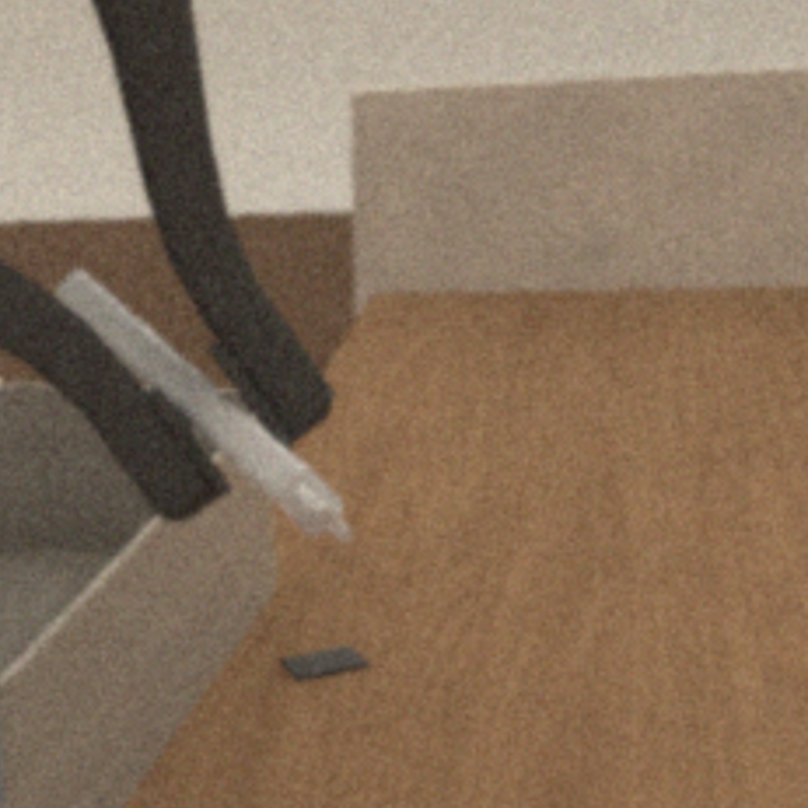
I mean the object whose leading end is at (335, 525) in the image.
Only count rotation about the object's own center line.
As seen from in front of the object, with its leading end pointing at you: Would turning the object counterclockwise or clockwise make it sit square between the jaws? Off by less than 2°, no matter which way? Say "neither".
clockwise
